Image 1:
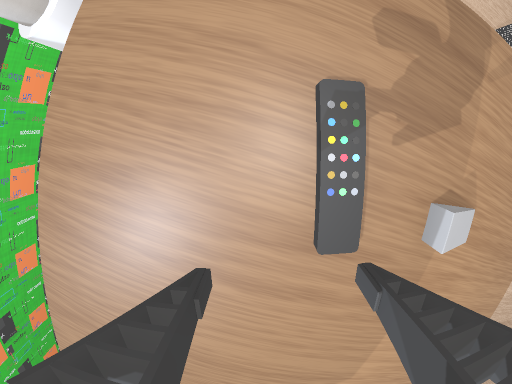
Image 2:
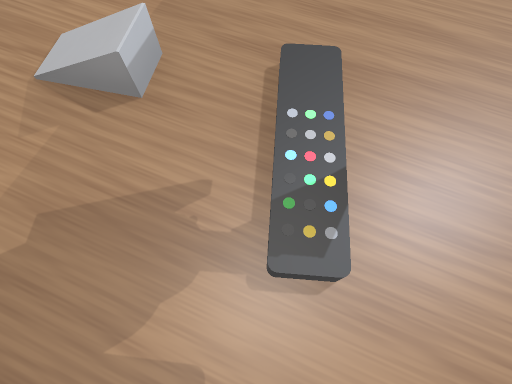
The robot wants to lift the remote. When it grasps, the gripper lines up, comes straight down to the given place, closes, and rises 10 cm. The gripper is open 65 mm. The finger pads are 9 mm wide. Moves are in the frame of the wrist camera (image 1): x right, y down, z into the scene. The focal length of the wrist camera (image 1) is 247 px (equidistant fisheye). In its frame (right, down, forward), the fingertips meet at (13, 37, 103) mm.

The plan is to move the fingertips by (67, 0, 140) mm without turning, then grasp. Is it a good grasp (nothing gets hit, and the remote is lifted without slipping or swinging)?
Yes.

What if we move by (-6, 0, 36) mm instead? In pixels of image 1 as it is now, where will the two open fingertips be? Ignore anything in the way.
(212, 256) and (323, 254)

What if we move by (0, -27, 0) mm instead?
(210, 217) and (359, 214)
